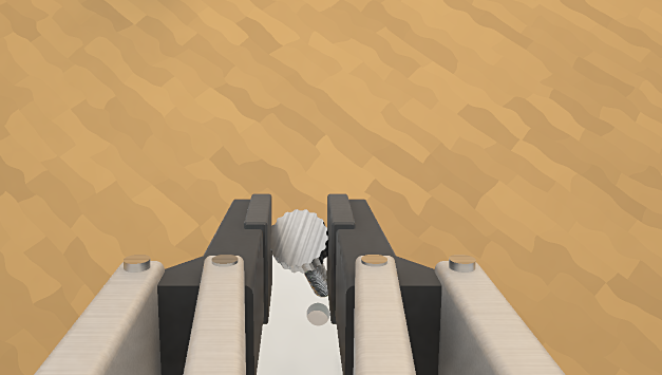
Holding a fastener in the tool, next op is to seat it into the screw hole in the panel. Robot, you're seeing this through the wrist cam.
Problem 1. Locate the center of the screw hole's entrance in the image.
(318, 314)
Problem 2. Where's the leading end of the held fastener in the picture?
(323, 287)
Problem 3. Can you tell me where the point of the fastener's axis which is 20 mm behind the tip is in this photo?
(311, 264)
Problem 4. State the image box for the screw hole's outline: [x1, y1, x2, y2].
[306, 302, 329, 325]
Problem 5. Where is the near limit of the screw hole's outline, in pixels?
(316, 325)
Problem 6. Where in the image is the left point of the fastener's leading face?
(313, 286)
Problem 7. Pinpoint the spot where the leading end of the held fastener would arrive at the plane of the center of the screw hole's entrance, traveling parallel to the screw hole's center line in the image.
(320, 308)
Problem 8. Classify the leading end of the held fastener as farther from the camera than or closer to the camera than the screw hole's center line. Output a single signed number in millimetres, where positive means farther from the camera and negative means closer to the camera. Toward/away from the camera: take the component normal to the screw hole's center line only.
2.0
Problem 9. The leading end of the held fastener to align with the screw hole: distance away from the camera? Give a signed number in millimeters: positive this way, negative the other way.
-2.0
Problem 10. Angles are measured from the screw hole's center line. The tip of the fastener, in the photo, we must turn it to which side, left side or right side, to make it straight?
left
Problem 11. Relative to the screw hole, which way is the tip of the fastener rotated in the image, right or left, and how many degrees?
Right, 11 degrees
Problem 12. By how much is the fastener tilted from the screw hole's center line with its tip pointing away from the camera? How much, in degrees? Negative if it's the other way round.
5
